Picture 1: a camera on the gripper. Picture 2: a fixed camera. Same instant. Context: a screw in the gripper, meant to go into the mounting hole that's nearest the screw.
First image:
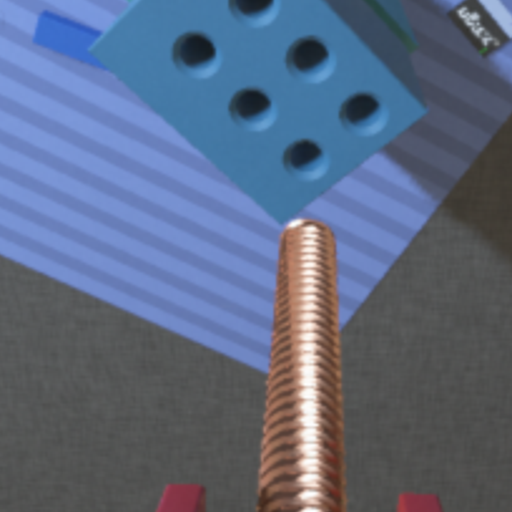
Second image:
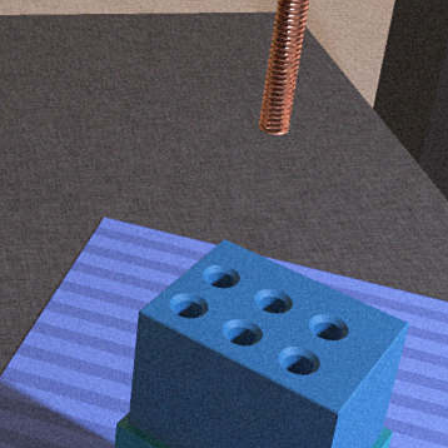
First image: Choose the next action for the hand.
It's lined up and straight, so push it straight in.
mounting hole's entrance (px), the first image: (310,60)
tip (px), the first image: (307,240)
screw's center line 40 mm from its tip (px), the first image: (303,447)
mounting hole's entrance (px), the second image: (242,332)
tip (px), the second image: (273,128)
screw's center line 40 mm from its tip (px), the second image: (291,15)
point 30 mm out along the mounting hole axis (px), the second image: (252,266)
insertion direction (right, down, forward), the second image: [-0.08, 0.87, 0.48]
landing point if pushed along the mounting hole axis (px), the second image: (241,332)
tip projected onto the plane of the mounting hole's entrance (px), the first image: (311,59)
